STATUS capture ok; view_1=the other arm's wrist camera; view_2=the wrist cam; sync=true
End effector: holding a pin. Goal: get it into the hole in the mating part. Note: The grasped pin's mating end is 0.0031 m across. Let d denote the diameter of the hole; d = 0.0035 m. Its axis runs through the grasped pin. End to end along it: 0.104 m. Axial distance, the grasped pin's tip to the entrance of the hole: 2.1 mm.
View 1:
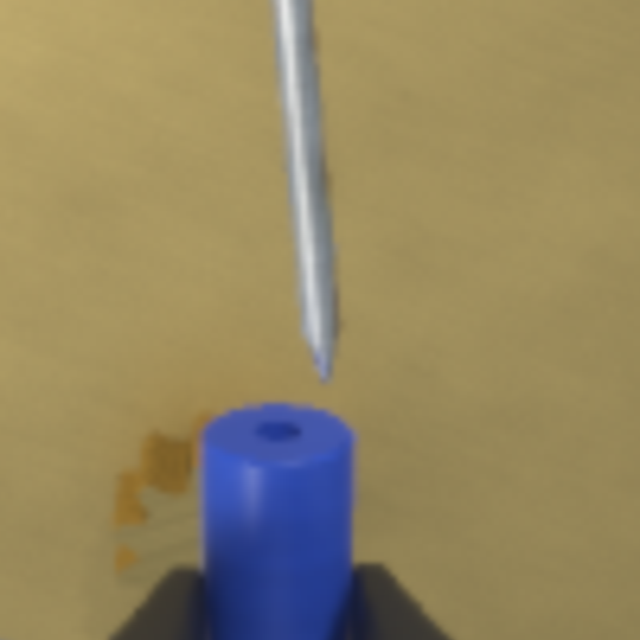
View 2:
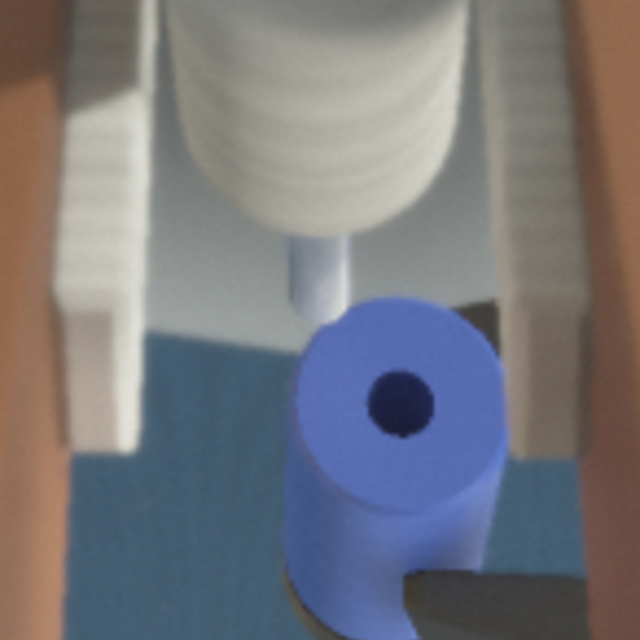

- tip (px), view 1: [326, 383]
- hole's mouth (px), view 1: [277, 431]
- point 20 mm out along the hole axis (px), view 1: [276, 171]
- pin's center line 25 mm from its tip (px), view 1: [297, 60]
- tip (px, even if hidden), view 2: [319, 313]
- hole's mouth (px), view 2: [400, 403]
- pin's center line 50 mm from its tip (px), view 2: [316, 44]
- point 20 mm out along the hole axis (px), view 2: [416, 283]
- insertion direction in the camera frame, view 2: [0.08, 0.51, 0.86]
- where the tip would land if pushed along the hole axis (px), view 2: [319, 325]
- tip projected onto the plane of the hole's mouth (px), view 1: [326, 409]
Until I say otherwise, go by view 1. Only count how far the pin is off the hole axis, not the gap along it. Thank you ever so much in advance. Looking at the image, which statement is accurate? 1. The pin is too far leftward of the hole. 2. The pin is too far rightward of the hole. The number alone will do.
2
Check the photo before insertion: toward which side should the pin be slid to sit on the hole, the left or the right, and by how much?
The left, 3.7 mm
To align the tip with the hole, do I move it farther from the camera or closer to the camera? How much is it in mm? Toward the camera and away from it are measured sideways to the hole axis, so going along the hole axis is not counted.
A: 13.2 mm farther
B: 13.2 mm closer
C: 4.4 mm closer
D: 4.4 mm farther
C
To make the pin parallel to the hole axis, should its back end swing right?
yes
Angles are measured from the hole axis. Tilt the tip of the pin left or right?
Left
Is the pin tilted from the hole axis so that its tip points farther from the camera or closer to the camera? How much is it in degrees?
closer, 0.9 degrees
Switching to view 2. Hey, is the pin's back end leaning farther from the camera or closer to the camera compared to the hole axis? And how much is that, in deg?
closer, 5.2 degrees
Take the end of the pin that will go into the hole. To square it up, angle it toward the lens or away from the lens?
Toward the lens
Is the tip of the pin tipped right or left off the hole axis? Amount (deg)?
right, 0.7 degrees
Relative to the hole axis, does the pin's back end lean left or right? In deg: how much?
left, 0.7 degrees
